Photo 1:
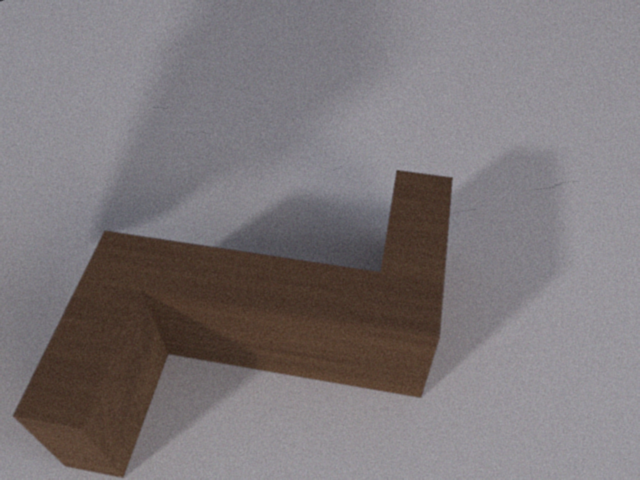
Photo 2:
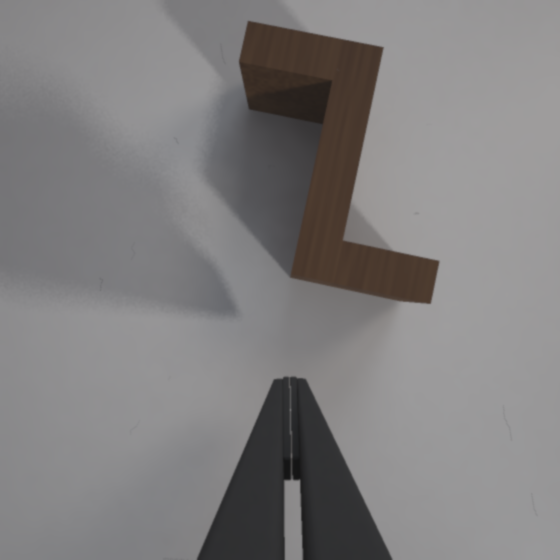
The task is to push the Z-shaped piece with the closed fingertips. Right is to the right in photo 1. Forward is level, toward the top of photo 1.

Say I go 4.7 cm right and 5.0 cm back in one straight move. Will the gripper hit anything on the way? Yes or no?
Yes
